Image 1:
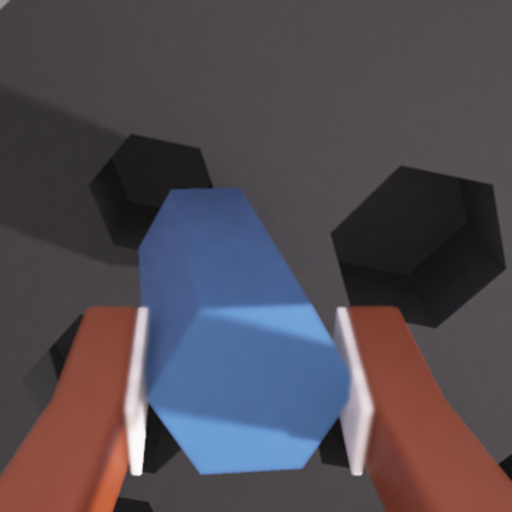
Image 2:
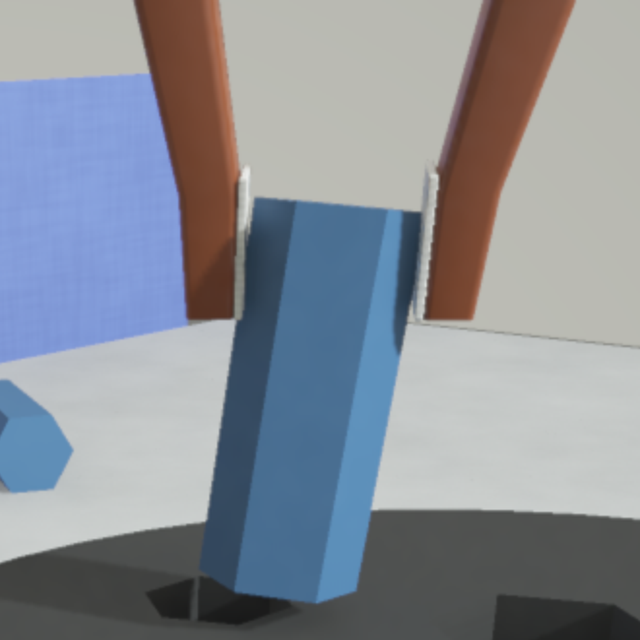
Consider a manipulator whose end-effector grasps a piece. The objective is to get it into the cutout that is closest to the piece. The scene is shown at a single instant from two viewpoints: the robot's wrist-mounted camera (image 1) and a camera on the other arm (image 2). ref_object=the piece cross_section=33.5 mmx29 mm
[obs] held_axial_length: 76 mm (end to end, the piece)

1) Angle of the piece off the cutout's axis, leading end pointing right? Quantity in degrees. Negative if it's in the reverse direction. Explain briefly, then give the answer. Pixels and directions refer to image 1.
Leading end at [206, 246]
50 mm back along its center line: [232, 326]
If it were straight, that would be at [201, 344]
The difference has a component of 27.5 px right
At about 5.28 px/mm, that's 27.5 / 5.28 = 5.2 mm
Its back end leans asin(5.2 / 50) = 6° that way, so its leading end points left
Final answer: -6
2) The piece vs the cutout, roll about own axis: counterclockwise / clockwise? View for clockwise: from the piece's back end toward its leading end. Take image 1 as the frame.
counterclockwise
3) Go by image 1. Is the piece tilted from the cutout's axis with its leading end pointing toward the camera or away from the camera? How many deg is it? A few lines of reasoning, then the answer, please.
Leading end at [206, 246]
50 mm back along its center line: [232, 326]
If it were straight, that would be at [201, 344]
The difference has a component of 21.2 px toward the camera
At about 4.66 px/mm, that's 21.2 / 4.66 = 4.5 mm
Its back end leans asin(4.5 / 50) = 5° that way, so its leading end points away from the camera
Final answer: away, 5 degrees
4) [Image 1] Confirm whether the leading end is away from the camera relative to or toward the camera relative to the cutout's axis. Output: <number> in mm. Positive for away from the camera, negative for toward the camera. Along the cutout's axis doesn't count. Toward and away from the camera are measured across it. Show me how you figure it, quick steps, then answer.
Image 1: leading end at [206, 246], cutout at [155, 198]
Image 2: leading end at [276, 580], cutout at [217, 599]
Let g be the gap along the axis, d the offset away from image 1's camera, and s the offset to the right in image 1
s ≈ 14.2 mm
In image 1 it looks 8.2 mm out along the axis: 0.32 g + 0.94 d - 0.11 s = 8.2
In image 2 it looks 4.3 mm out along the axis: 0.94 g - 0.32 d - 0.07 s = 4.3
Solving: g = 8.2 mm, d = 7.6 mm
Final answer: 7.6
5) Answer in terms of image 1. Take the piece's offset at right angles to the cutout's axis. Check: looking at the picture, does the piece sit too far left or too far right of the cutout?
Too far right
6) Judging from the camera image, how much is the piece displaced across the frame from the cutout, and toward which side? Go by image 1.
14.2 mm toward the right
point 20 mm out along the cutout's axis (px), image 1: [148, 225]
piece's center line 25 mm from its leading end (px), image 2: [296, 464]
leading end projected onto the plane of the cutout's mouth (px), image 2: [274, 615]
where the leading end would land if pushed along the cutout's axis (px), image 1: [206, 234]
